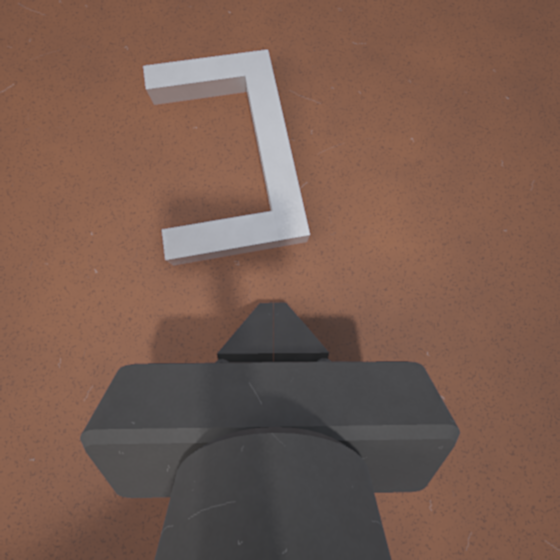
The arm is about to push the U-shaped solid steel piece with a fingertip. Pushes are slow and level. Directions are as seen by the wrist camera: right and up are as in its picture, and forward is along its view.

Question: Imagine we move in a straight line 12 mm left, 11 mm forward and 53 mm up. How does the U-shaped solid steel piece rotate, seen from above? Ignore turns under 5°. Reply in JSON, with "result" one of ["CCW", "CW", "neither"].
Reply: {"result": "neither"}

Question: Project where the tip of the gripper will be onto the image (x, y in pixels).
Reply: (252, 209)

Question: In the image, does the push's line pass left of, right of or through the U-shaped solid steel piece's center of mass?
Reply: Through it

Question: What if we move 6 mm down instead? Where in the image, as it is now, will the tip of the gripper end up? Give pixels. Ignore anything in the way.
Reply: (273, 319)

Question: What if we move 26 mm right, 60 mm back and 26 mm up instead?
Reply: (356, 237)

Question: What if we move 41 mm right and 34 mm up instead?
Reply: (354, 241)
